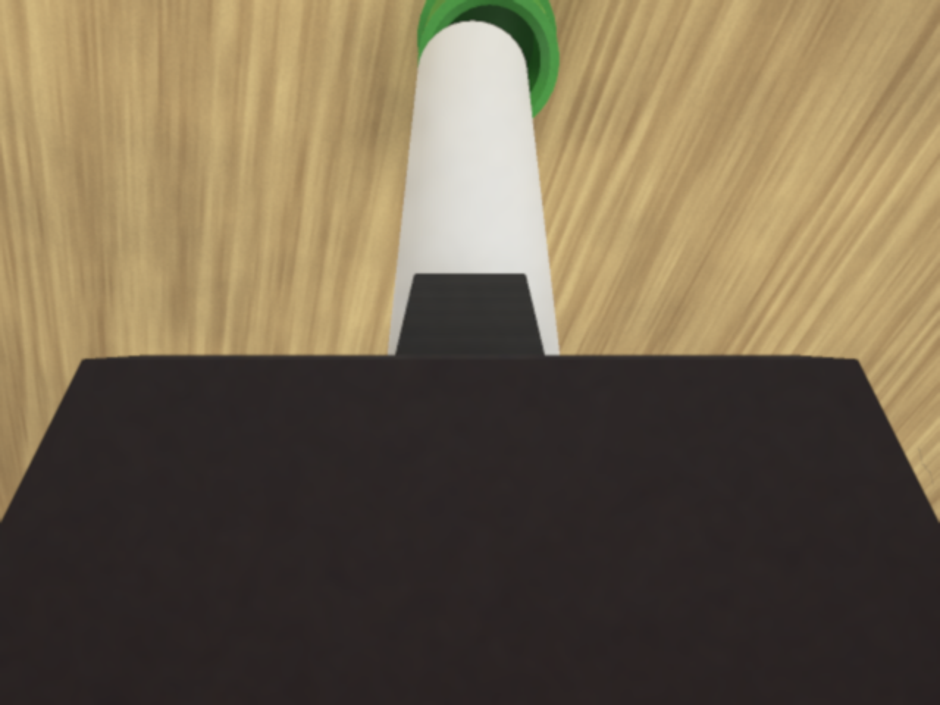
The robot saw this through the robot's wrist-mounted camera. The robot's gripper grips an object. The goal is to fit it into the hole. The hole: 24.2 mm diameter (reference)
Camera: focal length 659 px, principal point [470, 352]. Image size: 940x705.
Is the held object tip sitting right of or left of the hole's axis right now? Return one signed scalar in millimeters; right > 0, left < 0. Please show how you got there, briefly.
Leading end at [472, 77], hole at [488, 65]
Gap along the axis ≈ 9.5 mm
Pushed straight in, it lands at [472, 67]
Its miss has a component of 16.3 px left
Scale that way ≈ 4.37 px/mm
Offset = 16.3 / 4.37 = 3.7 mm
Final answer: -3.7

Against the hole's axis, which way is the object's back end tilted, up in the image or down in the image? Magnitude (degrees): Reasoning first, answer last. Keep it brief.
Leading end at [472, 77]
50 mm back along its center line: [472, 222]
If it were straight, that would be at [471, 157]
The difference has a component of 68.8 px down in the image
At about 5.89 px/mm, that's 68.8 / 5.89 = 11.7 mm
Its back end leans asin(11.7 / 50) = 14° that way, so its leading end points up in the image
Final answer: down, 14°
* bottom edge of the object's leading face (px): [472, 126]
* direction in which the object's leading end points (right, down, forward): [0.00, -0.76, 0.65]
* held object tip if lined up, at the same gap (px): [489, 75]
